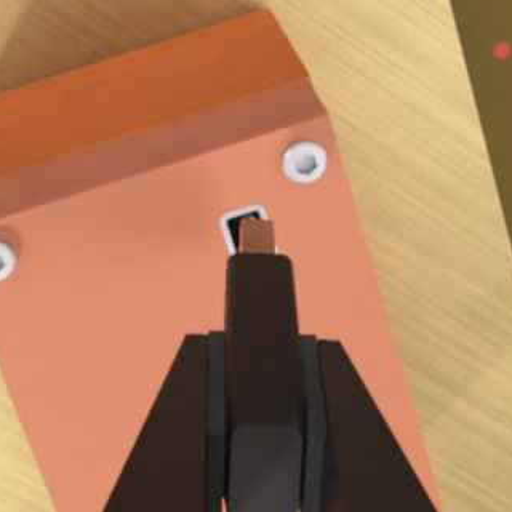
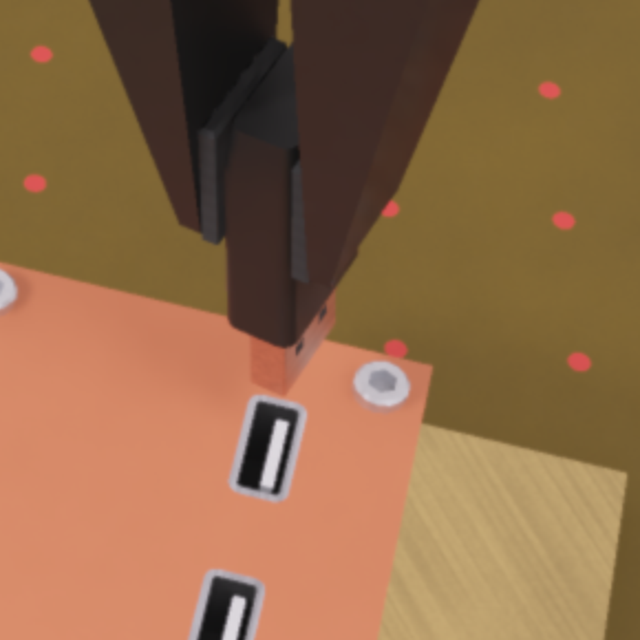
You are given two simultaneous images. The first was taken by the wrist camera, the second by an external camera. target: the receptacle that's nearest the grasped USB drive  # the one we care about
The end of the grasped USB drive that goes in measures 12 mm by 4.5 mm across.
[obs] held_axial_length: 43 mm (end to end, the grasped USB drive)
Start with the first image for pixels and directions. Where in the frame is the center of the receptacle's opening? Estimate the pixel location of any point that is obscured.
(253, 251)
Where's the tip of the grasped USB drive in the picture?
(255, 256)
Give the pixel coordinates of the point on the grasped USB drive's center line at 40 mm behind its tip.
(263, 461)
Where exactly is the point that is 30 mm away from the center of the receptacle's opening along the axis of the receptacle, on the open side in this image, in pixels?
(288, 364)
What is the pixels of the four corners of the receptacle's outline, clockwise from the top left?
(224, 219), (258, 209), (281, 281), (248, 292)
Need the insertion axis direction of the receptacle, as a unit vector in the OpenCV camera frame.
[-0.07, -0.25, 0.97]
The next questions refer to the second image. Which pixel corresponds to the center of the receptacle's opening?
(268, 447)
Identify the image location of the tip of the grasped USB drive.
(292, 353)
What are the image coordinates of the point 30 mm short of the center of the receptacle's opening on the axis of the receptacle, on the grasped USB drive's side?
(309, 286)
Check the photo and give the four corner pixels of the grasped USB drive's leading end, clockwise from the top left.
(301, 308), (335, 323), (284, 398), (249, 383)
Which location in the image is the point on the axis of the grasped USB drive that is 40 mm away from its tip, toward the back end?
(295, 113)
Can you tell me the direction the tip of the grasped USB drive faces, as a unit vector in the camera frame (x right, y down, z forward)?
[0.10, 0.56, 0.82]
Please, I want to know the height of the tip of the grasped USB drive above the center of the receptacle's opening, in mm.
11.4 mm
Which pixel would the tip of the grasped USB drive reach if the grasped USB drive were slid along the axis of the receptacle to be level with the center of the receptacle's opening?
(277, 411)
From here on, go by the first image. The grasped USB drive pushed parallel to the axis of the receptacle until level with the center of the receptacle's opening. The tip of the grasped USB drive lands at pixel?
(243, 219)
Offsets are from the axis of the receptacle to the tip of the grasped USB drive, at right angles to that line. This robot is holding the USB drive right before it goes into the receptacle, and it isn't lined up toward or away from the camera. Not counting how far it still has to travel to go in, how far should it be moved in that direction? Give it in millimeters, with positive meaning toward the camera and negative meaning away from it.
-5.4 mm
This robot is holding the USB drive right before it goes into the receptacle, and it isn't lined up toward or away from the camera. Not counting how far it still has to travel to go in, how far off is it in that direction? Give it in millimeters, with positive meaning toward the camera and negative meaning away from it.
+5.4 mm
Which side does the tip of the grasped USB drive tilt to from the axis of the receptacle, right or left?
right
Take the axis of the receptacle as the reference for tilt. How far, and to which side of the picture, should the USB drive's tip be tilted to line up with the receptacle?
8° to the left
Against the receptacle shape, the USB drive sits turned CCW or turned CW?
CW
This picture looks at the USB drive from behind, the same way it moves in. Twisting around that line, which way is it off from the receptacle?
Clockwise.
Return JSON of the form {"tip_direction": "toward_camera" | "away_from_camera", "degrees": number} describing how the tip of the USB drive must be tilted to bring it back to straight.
{"tip_direction": "away_from_camera", "degrees": 2}
